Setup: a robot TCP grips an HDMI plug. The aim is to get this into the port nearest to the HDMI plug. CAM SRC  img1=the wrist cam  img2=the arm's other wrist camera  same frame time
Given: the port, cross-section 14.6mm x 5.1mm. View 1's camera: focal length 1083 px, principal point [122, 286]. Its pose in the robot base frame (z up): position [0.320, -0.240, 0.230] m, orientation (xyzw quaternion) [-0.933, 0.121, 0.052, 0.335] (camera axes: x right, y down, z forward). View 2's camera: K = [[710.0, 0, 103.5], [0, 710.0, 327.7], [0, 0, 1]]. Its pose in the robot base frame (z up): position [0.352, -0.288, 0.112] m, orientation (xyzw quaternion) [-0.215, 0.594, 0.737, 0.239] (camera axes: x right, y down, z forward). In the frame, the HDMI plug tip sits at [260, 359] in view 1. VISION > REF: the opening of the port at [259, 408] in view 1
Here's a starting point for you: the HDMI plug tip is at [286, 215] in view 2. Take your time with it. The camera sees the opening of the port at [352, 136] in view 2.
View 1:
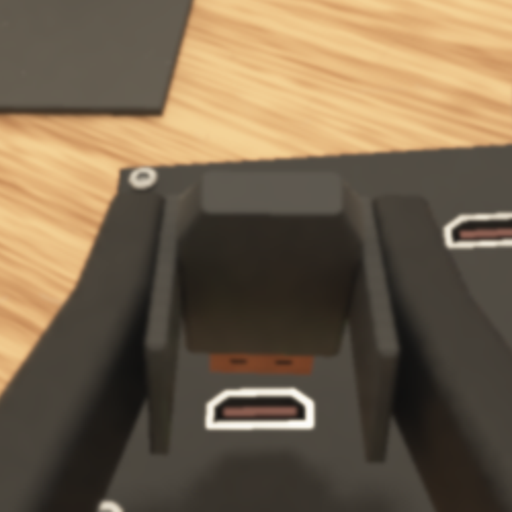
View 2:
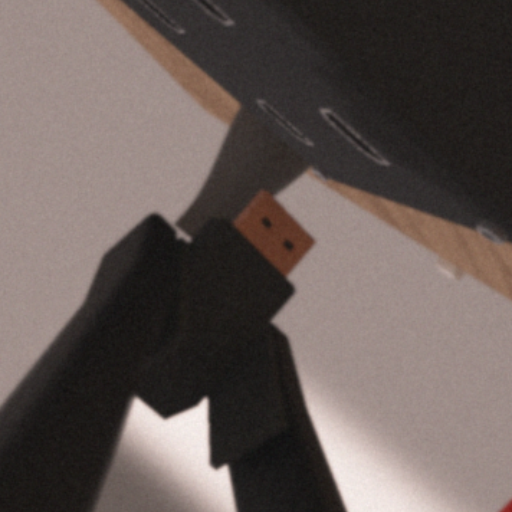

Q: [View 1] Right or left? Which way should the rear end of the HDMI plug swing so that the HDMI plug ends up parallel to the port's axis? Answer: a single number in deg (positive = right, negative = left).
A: -5

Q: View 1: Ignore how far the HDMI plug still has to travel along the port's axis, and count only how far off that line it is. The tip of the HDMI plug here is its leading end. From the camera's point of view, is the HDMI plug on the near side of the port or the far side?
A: The near side.

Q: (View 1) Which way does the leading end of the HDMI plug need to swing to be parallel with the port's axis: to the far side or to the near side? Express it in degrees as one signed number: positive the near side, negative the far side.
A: 11
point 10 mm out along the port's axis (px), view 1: [253, 373]
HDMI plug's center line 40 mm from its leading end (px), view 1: [270, 209]
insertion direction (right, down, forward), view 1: [0.18, 0.61, 0.77]
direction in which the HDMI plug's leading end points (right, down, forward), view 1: [0.09, 0.47, 0.88]
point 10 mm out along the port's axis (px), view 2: [316, 180]
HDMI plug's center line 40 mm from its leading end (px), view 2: [145, 380]
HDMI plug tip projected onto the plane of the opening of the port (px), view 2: [354, 132]
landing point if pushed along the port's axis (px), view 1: [270, 426]
